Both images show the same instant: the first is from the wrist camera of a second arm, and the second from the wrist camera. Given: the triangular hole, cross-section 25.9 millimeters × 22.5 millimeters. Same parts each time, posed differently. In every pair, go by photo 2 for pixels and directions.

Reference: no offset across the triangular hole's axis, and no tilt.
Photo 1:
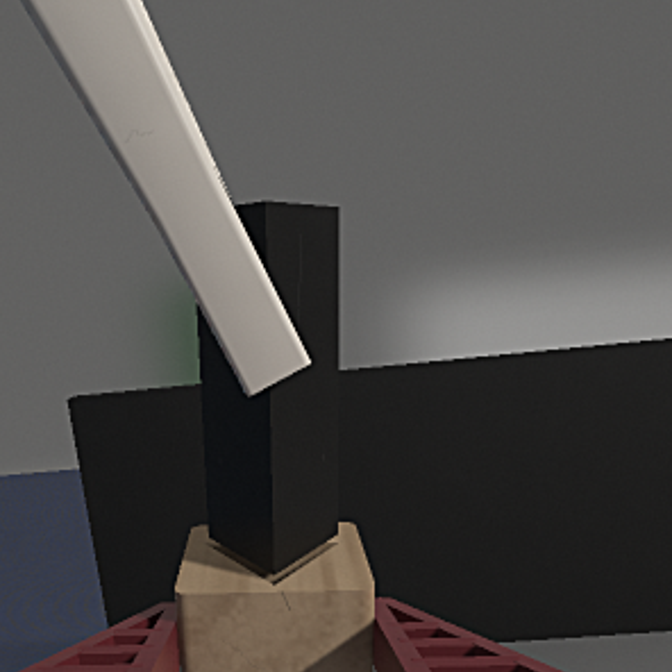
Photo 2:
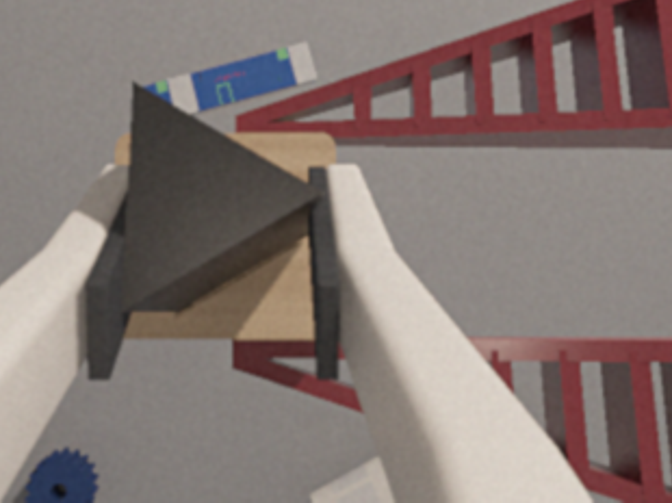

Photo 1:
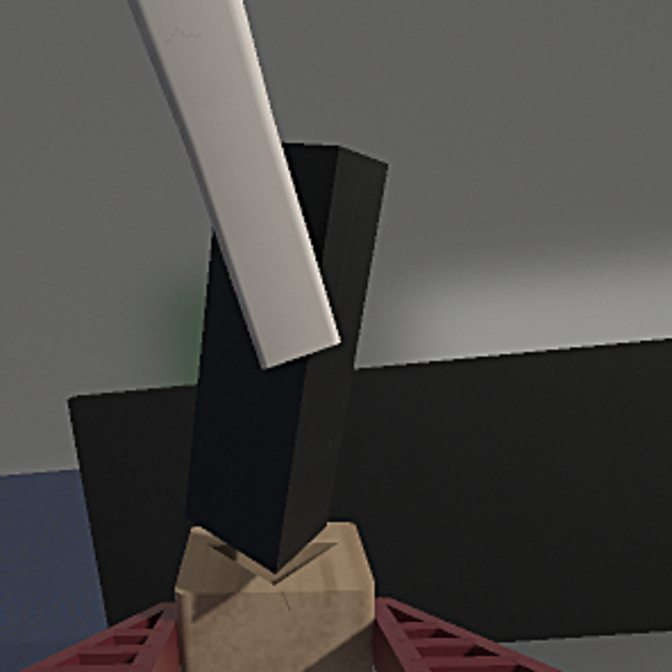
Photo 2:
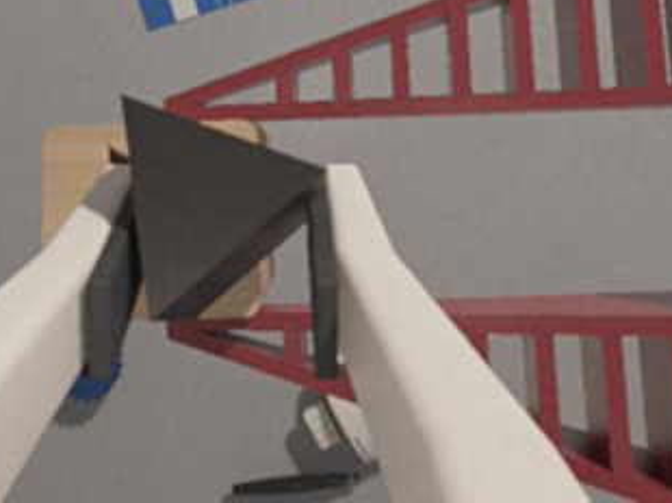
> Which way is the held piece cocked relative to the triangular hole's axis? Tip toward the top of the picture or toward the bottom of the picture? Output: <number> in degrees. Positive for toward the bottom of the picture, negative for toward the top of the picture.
9
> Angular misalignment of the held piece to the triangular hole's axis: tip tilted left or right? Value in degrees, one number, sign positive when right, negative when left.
-3
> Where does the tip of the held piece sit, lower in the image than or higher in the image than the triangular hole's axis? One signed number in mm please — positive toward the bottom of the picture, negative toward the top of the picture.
1.4
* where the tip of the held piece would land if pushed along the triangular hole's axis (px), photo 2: (232, 228)
